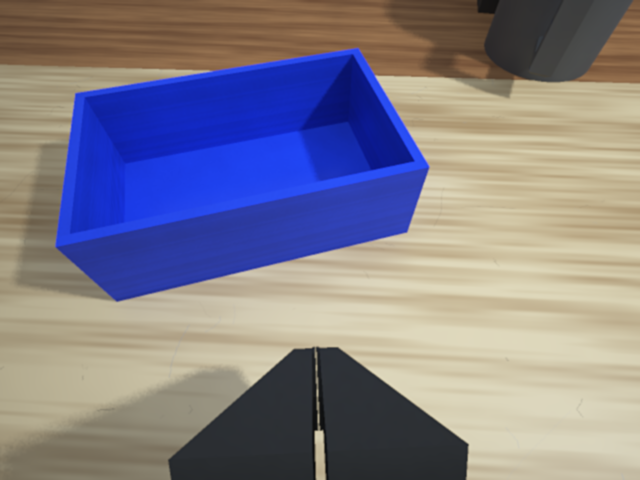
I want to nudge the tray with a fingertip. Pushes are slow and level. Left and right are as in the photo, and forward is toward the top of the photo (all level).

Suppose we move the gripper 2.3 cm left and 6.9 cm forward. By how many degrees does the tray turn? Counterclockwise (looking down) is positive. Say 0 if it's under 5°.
0

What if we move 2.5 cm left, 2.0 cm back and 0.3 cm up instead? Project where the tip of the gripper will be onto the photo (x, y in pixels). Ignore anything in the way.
(211, 440)

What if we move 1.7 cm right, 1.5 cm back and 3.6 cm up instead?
(411, 388)

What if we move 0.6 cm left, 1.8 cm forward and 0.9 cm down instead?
(297, 311)

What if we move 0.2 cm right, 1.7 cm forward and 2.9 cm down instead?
(322, 334)

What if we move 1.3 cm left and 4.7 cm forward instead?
(280, 224)

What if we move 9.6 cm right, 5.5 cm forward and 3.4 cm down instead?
(538, 254)
